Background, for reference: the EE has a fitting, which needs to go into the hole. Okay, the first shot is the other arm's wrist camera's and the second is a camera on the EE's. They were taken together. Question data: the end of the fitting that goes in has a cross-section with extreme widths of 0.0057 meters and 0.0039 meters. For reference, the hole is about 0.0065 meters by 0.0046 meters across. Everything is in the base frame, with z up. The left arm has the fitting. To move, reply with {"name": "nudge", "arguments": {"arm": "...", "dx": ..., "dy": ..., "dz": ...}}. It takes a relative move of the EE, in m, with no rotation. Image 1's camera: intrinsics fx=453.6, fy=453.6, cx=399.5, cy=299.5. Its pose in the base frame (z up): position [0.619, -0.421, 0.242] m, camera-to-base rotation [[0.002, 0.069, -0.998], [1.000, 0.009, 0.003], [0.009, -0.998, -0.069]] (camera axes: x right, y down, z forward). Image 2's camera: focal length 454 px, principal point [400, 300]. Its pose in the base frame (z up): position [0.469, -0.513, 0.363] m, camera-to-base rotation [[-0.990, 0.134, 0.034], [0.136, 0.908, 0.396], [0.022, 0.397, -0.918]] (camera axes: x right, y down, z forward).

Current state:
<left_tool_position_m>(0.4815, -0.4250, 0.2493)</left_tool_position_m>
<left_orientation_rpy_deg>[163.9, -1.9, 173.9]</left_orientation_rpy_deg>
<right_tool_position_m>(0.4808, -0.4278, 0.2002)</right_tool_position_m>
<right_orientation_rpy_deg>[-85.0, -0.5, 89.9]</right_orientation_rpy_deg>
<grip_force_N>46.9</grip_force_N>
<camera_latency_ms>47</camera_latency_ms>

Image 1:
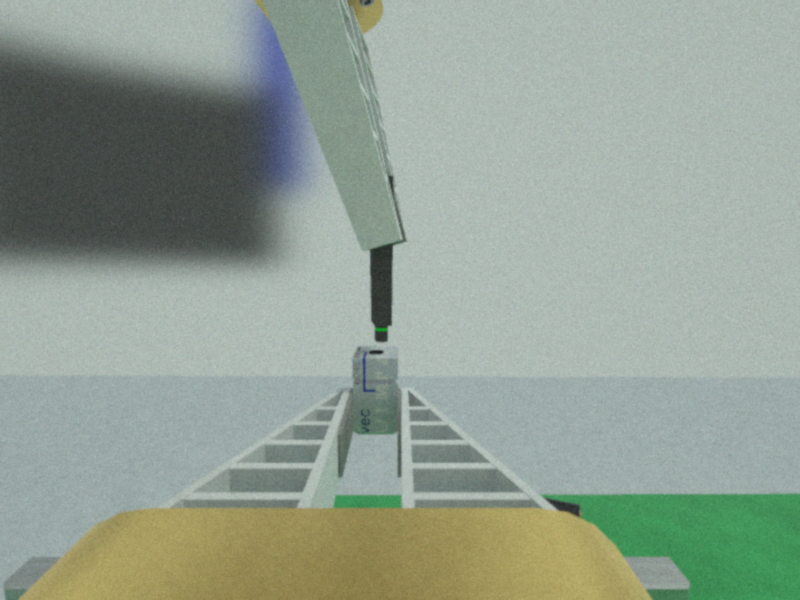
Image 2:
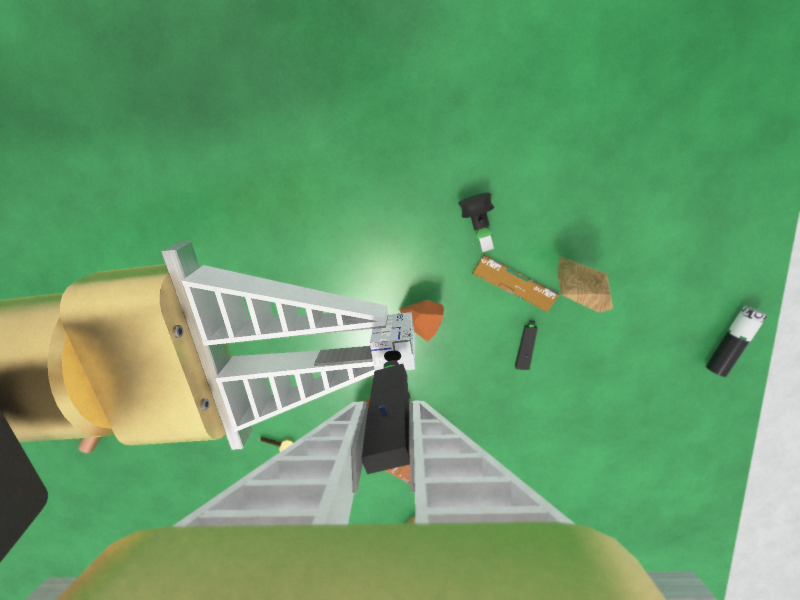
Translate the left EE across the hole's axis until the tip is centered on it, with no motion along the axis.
{"name": "nudge", "arguments": {"arm": "left", "dx": -0.0005, "dy": -0.0016, "dz": 0.0000}}

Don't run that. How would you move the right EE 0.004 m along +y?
{"name": "nudge", "arguments": {"arm": "right", "dx": 0.0000, "dy": 0.0040, "dz": 0.0000}}
